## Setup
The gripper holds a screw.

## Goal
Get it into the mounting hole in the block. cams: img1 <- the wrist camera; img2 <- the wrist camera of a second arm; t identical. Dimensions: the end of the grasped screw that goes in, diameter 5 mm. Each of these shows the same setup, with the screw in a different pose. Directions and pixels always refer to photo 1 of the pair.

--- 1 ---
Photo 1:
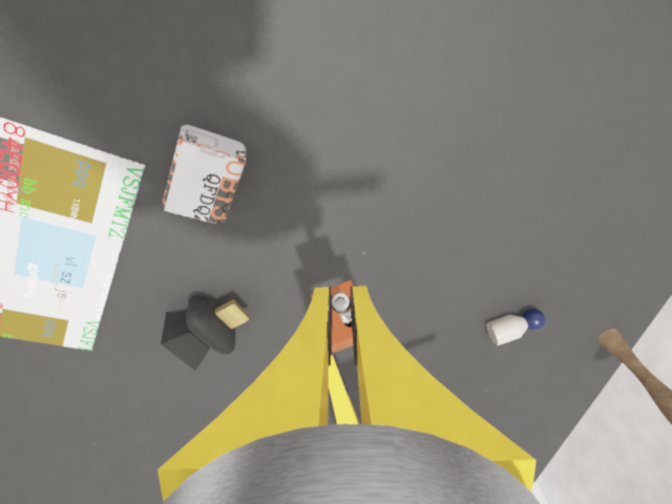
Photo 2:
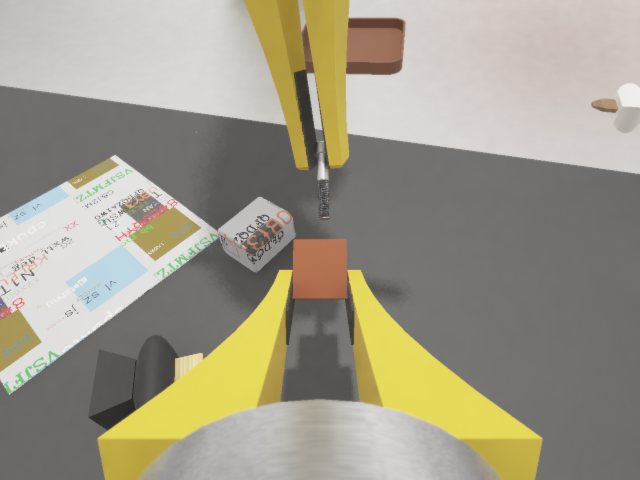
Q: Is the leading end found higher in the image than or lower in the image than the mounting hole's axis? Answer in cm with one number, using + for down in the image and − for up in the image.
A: 0.05

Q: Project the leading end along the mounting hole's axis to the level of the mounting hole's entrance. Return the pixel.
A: (347, 321)

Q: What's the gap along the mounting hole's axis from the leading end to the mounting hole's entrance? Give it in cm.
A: 1.00 cm

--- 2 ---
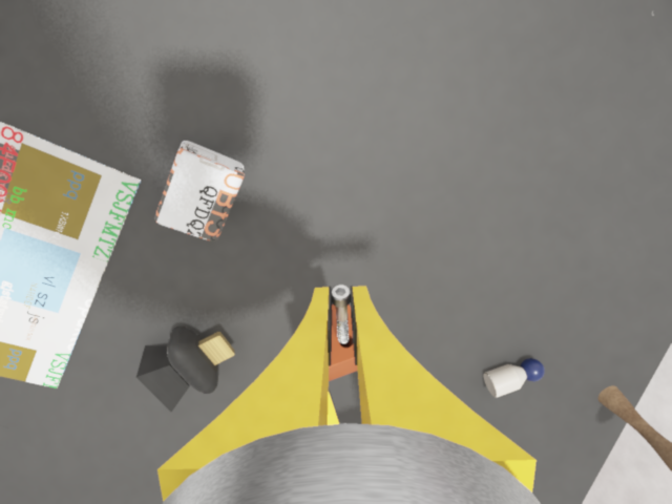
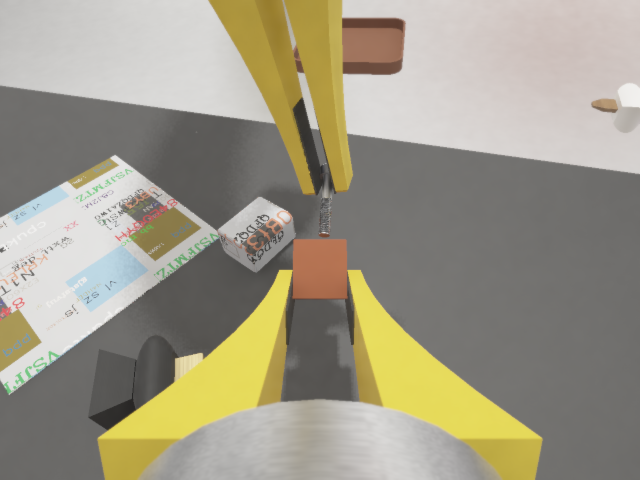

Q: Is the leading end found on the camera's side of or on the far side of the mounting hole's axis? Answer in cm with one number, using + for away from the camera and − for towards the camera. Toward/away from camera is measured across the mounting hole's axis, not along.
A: 0.01

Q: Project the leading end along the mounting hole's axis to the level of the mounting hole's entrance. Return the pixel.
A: (343, 341)

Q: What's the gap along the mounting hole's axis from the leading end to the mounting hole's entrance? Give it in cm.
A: 0.31 cm

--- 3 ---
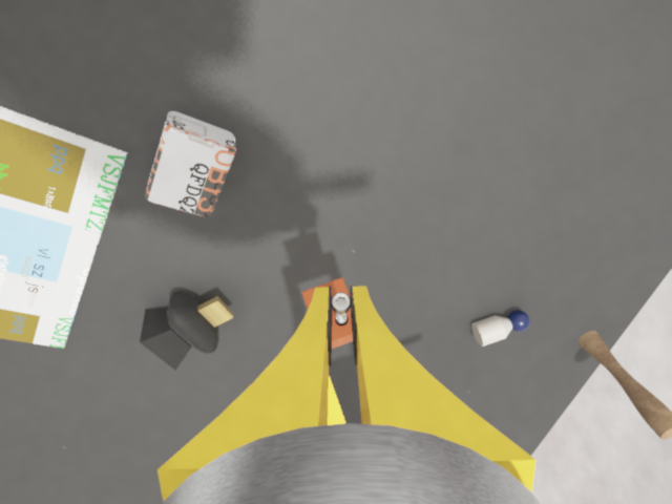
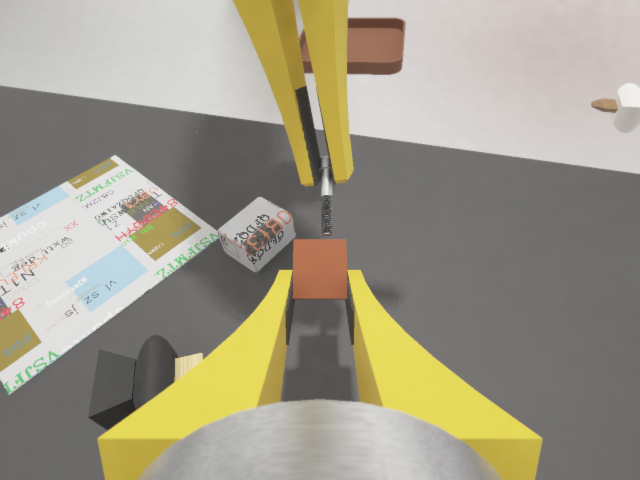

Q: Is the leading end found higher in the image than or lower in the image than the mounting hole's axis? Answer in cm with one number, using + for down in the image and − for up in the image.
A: 0.00

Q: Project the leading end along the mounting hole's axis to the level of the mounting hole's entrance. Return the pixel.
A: (341, 319)

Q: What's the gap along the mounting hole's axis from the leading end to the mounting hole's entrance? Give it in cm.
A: 0.31 cm

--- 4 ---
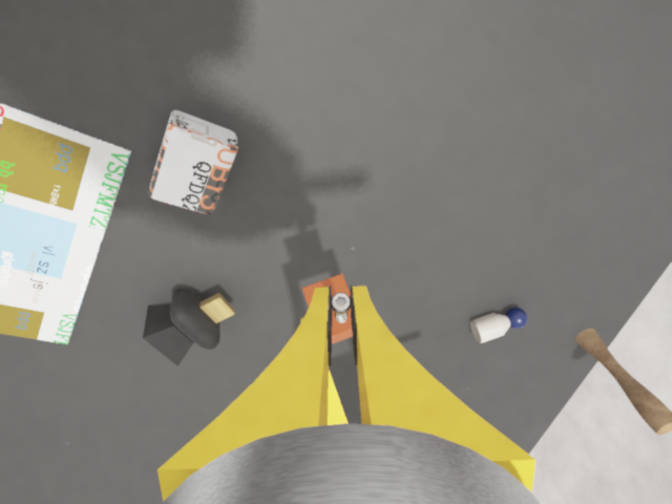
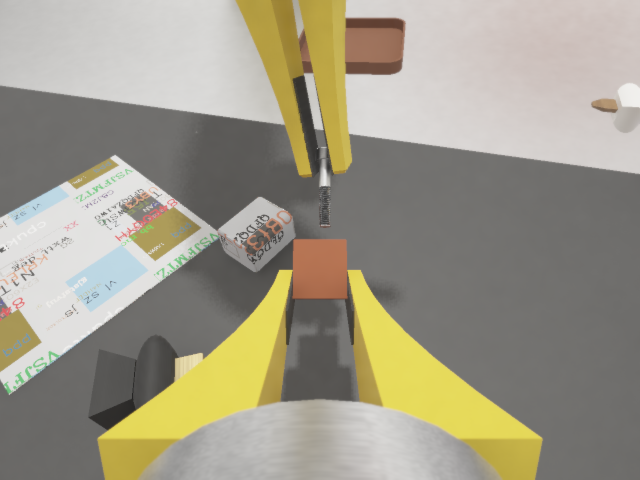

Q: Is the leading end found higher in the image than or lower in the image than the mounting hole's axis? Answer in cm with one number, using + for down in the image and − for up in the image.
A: 0.28

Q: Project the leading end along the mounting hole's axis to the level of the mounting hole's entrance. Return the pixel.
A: (341, 320)

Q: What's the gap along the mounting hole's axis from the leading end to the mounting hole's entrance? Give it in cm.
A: 0.62 cm
